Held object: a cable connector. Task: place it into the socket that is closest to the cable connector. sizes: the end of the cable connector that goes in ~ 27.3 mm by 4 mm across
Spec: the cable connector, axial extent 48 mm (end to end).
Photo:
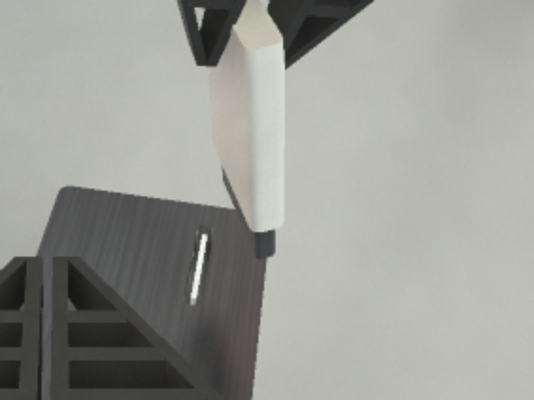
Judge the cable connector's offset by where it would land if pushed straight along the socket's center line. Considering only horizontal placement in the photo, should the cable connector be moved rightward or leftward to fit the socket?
It should be moved leftward.
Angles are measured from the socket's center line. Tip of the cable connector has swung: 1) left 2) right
2
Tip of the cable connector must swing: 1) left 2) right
1
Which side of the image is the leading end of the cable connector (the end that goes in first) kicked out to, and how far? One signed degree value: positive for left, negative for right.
-10°
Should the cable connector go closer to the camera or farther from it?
Farther
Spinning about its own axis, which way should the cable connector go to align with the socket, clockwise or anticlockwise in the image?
It should go clockwise.
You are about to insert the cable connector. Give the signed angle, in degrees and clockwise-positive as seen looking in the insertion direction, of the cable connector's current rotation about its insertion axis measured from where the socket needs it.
-21°
